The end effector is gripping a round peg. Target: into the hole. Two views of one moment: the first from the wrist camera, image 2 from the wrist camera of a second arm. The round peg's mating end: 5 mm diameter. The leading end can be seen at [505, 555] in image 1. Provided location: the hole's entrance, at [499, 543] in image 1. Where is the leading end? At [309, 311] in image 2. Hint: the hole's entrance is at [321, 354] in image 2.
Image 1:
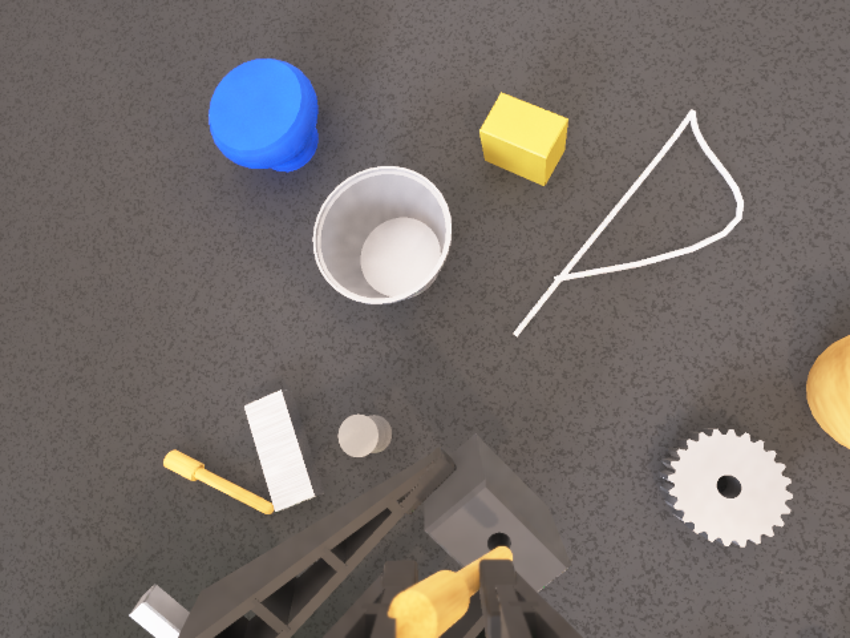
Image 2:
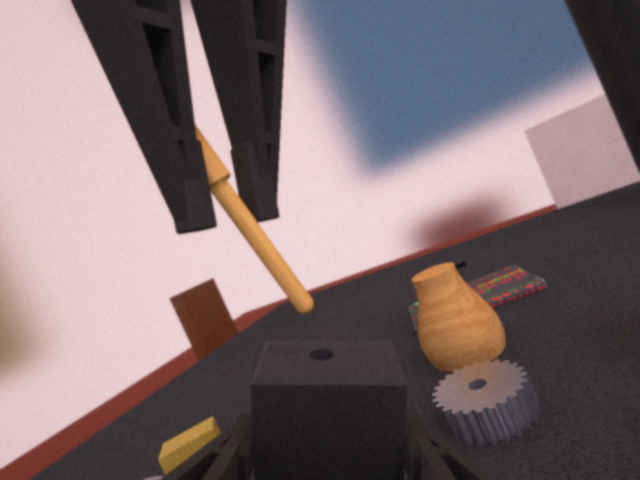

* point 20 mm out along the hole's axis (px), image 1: [510, 596]
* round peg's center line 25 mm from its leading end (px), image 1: [474, 576]
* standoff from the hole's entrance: 10.8 mm
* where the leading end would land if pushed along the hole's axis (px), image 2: [310, 349]
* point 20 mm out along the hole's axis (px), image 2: [321, 280]
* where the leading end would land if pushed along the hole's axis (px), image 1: [499, 529]
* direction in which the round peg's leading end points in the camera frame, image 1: [0.39, 0.22, 0.89]
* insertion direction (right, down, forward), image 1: [0.00, -0.21, 0.98]
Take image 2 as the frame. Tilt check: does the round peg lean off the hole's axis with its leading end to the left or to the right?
right
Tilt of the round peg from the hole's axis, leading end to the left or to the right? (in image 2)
right
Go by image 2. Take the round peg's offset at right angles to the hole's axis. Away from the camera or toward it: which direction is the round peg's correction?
Toward the camera.
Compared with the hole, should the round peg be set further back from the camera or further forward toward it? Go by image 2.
Further forward
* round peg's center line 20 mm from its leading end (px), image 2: [265, 250]
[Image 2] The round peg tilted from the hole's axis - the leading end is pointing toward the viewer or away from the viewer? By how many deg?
1° toward
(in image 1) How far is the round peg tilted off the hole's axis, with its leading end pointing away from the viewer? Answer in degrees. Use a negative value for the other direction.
30
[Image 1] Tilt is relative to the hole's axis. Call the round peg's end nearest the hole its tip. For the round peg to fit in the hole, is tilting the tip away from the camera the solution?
No
